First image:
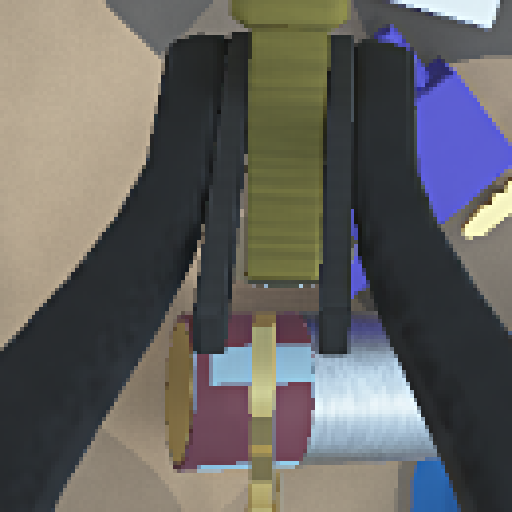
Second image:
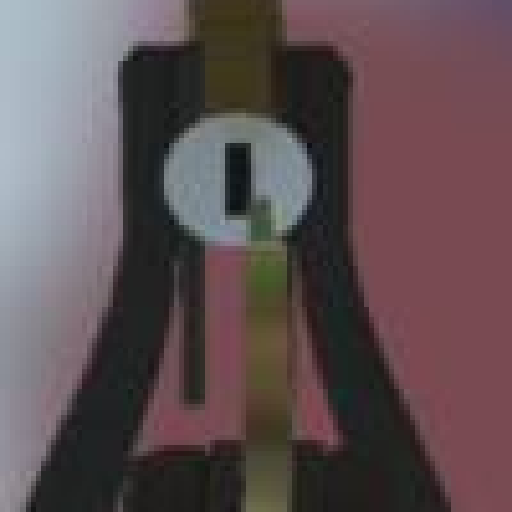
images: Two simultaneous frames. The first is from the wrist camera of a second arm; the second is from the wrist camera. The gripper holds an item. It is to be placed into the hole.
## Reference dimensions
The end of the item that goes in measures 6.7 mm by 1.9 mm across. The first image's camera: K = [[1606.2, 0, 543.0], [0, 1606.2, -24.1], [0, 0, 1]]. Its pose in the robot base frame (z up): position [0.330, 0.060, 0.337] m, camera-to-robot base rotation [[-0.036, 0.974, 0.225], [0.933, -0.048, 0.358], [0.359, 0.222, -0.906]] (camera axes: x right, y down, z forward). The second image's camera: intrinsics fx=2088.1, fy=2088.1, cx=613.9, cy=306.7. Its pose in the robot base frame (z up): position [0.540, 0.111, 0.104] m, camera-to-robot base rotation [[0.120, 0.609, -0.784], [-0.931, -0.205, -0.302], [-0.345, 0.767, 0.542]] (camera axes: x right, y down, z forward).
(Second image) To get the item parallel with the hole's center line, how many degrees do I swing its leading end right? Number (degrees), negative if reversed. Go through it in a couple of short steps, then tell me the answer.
Leading end at (259, 218)
30 mm back along its center line: (264, 395)
If it were straight, that would be at (267, 395)
The difference has a component of 3.4 px left
At about 14.13 px/mm, that's 3.4 / 14.13 = 0.2 mm
Its rear end leans asin(0.2 / 30) = 0° that way
So: 0
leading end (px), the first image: (264, 320)
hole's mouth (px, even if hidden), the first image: (284, 246)
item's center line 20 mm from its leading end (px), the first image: (261, 496)
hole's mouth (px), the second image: (238, 180)
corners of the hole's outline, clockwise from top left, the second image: (224, 142), (252, 142), (252, 218), (224, 218)
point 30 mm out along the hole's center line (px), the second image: (242, 344)
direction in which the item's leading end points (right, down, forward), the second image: [-0.16, -0.46, 0.87]
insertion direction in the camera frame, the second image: [-0.17, -0.46, 0.87]
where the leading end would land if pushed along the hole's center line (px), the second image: (257, 179)
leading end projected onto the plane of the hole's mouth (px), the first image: (265, 245)
